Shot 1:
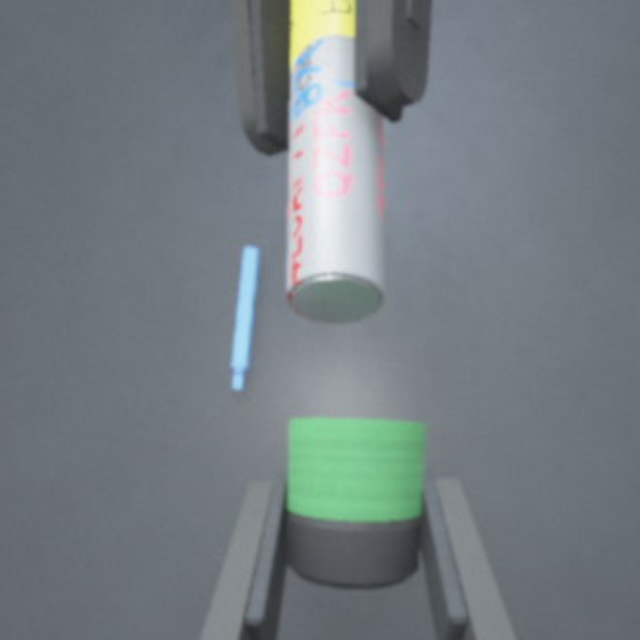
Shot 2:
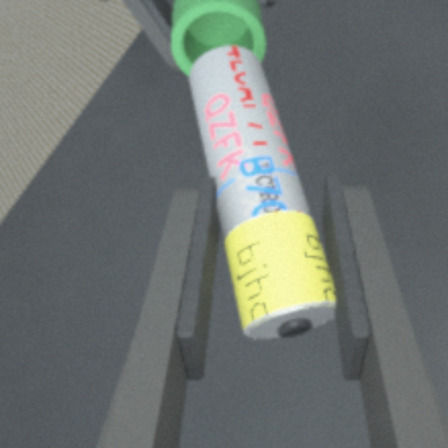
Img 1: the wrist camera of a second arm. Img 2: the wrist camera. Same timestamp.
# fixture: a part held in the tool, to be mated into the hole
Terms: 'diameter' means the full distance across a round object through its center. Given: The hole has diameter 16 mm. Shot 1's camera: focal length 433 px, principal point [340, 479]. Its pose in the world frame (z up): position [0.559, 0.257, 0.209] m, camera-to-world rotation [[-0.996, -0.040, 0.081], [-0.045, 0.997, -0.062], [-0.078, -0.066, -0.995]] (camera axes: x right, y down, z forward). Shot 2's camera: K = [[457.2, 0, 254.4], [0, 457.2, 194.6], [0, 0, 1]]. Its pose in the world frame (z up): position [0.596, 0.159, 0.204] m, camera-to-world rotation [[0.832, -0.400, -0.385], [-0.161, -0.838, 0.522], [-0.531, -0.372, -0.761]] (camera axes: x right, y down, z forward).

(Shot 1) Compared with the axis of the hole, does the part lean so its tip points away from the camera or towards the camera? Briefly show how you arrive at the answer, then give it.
Tip at [335, 302]
30 mm back along its center line: [336, 119]
If it were straight, that would be at [342, 83]
The difference has a component of 31.6 px away from the camera
At about 5.24 px/mm, that's 31.6 / 5.24 = 6.0 mm
Its tail end leans asin(6.0 / 30) = 12° that way, so its tip points towards the camera
=> Towards
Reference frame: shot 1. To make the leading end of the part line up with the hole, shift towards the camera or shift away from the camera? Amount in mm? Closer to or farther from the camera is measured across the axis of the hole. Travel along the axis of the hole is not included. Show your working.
Shot 1: tip at [335, 302], hole at [357, 422]
Shot 2: tip at [225, 74], hole at [218, 47]
Let g be the gap along the axis, d the offset away from shot 1's camera, and s the offset to the right in shot 1
s ≈ -4.0 mm
In shot 1 it looks 17.4 mm out along the axis: 1.0 g - 0.04 d = 17.4
In shot 2 it looks 5.1 mm out along the axis: 0.54 g + 0.66 d + 0.53 s = 5.1
Solving: g = 17.3 mm, d = -3.2 mm
=> 3.2 mm away
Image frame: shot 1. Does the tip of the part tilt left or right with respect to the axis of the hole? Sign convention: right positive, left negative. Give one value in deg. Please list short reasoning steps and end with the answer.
Tip at [335, 302]
30 mm back along its center line: [336, 119]
If it were straight, that would be at [342, 83]
The difference has a component of 6.1 px left
At about 6.74 px/mm, that's 6.1 / 6.74 = 0.9 mm
Its tail end leans asin(0.9 / 30) = 2° that way, so its tip points right
=> 2
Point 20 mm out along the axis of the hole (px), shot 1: [362, 292]
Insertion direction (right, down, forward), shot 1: [-0.03, 1.00, 0.09]
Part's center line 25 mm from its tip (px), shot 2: [254, 178]
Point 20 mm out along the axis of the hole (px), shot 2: [221, 103]
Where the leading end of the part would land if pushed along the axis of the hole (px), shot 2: [222, 26]
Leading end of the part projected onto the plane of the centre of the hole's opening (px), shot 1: [331, 420]
